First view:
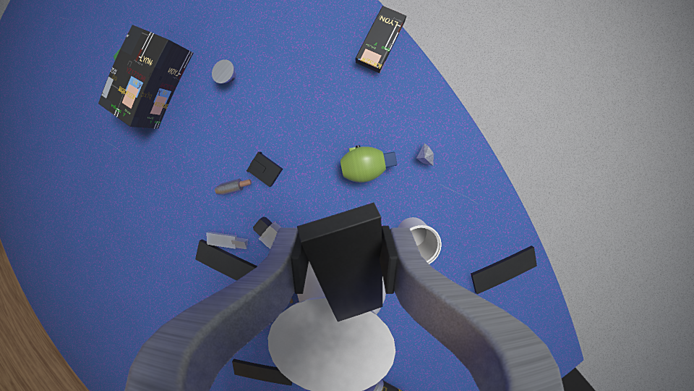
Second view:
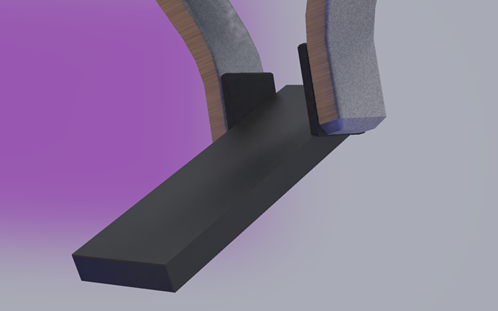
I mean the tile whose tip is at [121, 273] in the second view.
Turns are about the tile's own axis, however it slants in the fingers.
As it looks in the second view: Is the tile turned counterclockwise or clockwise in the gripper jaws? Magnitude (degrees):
Clockwise, 17 degrees
